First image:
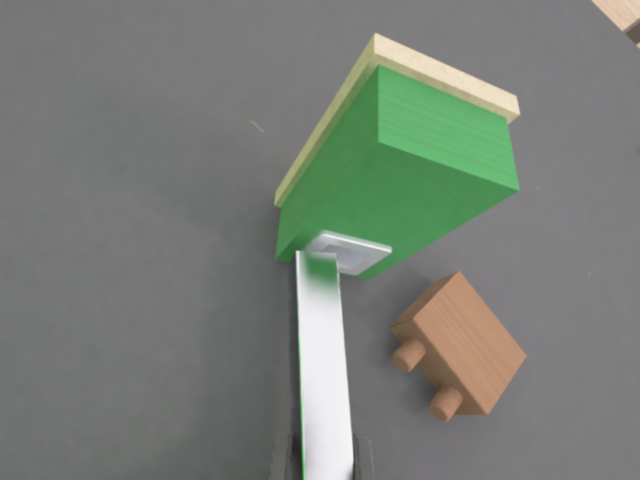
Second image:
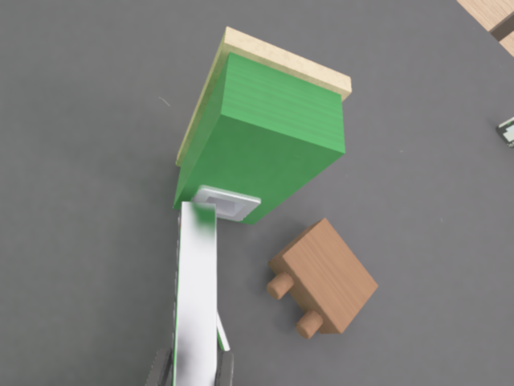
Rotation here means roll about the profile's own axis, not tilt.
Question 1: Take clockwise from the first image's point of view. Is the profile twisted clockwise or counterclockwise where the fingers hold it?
Clockwise
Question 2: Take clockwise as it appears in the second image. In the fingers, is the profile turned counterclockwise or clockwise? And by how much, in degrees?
Clockwise, 16 degrees
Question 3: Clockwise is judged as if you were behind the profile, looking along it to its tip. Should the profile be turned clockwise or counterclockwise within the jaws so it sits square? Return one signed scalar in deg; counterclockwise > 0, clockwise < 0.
16
